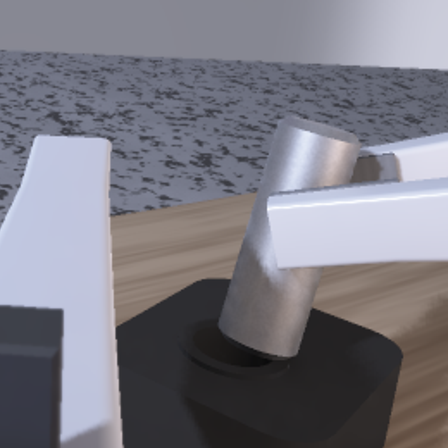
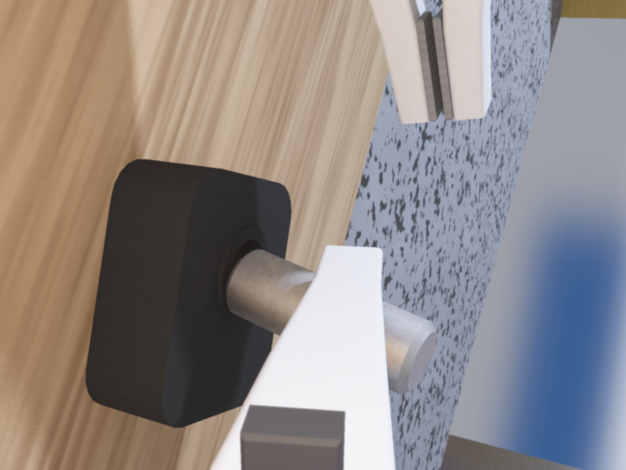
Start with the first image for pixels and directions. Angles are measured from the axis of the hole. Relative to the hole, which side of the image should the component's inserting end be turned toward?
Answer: Right

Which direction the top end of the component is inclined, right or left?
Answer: It is inclined to the right.

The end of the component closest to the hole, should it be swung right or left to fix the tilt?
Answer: It should be swung right.

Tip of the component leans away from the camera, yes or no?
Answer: No

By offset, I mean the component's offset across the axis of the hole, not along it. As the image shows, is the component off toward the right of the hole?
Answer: Yes
